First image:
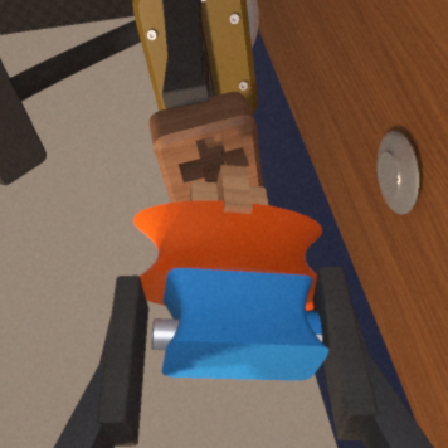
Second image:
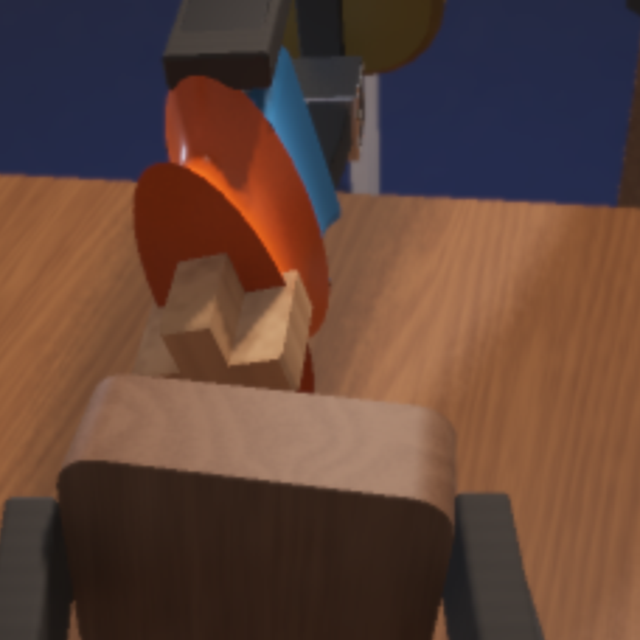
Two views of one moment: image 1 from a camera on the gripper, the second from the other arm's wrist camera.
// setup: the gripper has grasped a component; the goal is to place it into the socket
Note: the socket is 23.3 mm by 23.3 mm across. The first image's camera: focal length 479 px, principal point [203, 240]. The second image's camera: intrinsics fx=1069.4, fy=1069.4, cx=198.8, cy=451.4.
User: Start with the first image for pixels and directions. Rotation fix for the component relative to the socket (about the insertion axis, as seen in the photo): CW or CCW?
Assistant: CCW
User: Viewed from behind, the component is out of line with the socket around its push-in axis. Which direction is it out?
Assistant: Clockwise
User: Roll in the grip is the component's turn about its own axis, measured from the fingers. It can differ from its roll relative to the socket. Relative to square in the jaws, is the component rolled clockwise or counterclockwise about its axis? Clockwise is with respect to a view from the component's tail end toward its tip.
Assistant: clockwise
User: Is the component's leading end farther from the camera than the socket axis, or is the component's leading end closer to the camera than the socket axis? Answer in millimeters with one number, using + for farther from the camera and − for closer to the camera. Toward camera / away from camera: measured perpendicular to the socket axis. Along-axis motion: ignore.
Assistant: -5.4
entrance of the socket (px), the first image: [214, 164]
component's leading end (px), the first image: [226, 192]
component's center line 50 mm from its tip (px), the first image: [241, 341]
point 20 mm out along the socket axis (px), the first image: [227, 205]
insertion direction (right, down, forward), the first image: [-0.18, -0.73, 0.66]
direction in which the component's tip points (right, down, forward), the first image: [-0.04, -0.75, 0.66]
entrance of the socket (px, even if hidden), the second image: [226, 490]
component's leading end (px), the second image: [213, 386]
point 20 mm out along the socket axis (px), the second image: [252, 388]
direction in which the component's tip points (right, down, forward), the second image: [-0.18, 0.76, -0.62]
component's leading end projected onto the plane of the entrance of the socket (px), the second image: [183, 487]
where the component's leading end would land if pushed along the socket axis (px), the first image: [213, 152]
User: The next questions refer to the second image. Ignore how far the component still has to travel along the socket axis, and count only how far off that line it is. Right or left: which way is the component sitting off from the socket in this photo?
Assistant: left
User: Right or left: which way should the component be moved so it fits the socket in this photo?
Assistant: right
